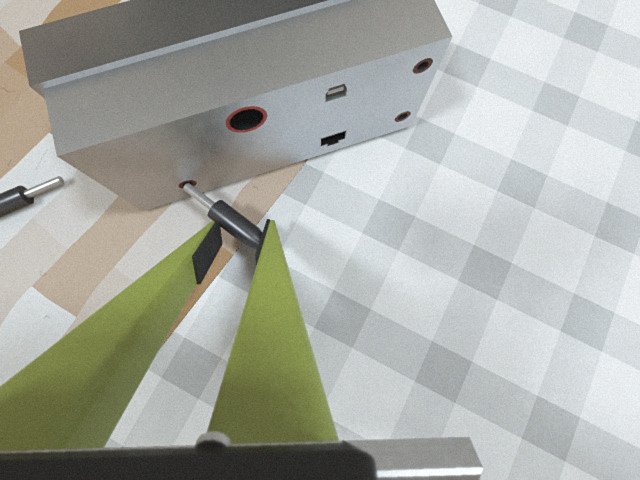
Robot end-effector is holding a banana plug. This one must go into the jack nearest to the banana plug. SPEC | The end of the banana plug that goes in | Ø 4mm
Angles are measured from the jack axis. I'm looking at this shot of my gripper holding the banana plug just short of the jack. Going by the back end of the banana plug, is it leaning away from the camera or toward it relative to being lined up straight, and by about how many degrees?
Toward the camera, 10°
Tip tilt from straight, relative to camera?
10° away from the camera.
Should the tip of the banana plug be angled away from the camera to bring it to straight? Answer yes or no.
no
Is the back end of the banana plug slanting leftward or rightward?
It slants rightward.
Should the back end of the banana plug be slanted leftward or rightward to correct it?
It should be slanted leftward.
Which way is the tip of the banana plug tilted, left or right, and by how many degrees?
Left, 32 degrees
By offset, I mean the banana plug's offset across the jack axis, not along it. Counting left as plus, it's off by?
0.9 mm
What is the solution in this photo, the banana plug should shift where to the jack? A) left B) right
B
